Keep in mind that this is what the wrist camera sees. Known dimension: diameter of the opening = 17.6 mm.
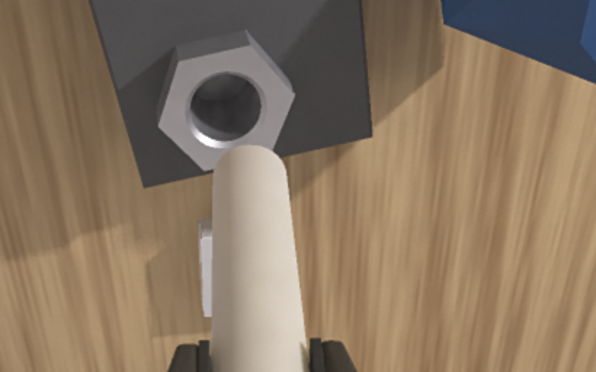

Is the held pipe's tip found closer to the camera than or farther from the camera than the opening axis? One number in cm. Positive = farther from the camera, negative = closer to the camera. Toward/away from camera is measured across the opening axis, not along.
-0.5

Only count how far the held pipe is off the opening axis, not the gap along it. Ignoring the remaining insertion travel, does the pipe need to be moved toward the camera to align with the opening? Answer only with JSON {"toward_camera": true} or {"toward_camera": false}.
{"toward_camera": false}

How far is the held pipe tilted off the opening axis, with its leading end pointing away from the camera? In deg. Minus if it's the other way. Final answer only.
+3

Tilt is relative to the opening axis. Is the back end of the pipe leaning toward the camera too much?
Yes

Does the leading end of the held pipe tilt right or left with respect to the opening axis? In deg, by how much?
right, 5°

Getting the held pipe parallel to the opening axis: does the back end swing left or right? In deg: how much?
right, 5°

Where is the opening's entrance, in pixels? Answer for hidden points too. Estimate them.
[226, 111]

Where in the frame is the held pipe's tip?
[249, 179]

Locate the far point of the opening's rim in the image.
[234, 142]

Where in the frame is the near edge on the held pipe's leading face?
[241, 145]

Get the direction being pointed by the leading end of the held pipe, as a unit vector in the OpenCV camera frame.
[-0.02, -0.66, 0.75]

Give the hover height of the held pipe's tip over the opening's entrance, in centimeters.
4.1 cm

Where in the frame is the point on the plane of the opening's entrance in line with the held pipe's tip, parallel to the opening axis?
[227, 91]

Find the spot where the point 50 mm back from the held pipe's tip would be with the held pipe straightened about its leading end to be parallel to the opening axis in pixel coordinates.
[289, 334]
